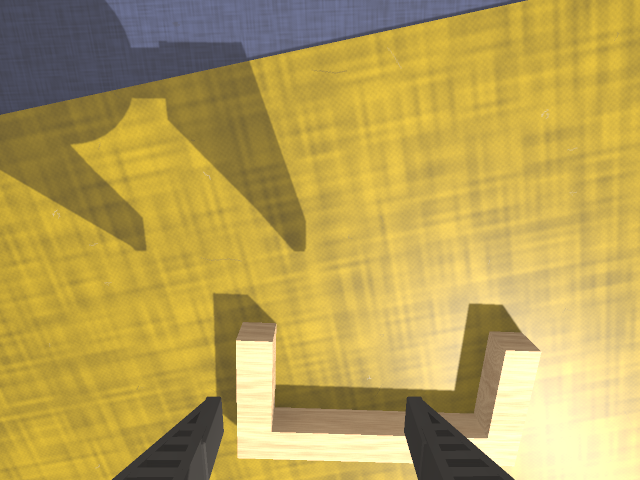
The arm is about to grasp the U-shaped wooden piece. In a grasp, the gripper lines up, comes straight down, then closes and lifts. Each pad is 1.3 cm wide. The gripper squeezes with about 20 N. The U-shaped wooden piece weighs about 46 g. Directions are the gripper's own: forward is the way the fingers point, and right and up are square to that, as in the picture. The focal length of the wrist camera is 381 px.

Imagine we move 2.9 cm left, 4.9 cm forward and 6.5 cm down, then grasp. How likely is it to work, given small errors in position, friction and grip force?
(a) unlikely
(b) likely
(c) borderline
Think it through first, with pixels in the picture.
Open fingertips: [197, 450] and [322, 450]
Their height above the table: 0.9 cm
Way in: a finger hits the U-shaped wooden piece at [332, 451].
Answer: a
